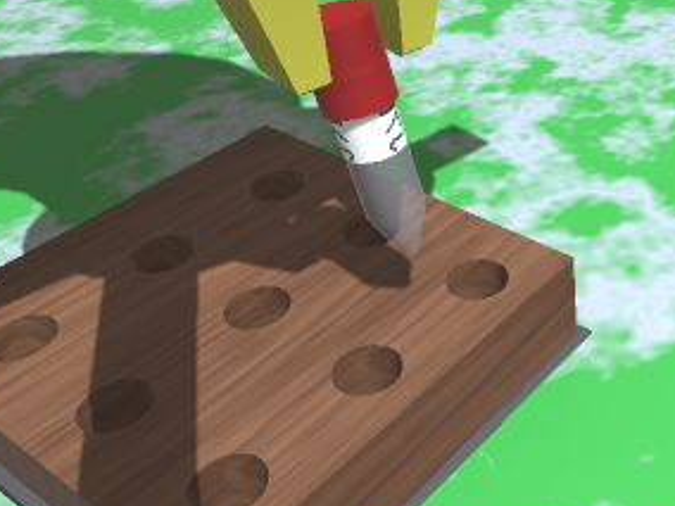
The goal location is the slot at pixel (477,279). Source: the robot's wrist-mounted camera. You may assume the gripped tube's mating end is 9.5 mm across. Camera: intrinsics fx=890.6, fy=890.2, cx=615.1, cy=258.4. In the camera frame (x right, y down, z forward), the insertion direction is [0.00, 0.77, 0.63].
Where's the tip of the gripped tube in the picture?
(411, 251)
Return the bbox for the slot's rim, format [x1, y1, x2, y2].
[445, 259, 508, 299]
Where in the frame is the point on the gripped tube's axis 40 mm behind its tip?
(330, 16)
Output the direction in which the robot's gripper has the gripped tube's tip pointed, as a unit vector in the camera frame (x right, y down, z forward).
[0.14, 0.80, 0.59]
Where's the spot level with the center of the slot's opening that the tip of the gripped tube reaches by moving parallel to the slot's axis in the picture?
(420, 299)
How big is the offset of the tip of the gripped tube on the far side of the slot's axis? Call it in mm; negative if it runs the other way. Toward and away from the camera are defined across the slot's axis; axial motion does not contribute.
-2.8
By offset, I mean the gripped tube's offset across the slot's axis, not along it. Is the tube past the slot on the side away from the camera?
No
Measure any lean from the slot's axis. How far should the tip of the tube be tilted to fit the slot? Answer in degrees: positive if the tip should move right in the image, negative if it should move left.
-7°
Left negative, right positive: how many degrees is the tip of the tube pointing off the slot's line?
7°
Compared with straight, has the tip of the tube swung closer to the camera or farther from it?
closer
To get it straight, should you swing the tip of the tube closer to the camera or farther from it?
farther
